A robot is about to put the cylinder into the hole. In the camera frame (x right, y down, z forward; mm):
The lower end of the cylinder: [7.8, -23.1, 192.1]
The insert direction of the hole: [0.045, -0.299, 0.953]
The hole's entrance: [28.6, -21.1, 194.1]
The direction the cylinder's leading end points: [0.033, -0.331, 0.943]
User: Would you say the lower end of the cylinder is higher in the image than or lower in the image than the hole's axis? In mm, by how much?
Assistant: higher, 2.5 mm
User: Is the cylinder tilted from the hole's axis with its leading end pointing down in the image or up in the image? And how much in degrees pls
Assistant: up, 2°
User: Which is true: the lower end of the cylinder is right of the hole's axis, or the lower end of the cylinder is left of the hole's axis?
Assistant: left
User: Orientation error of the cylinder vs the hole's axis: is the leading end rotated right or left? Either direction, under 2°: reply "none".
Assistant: none
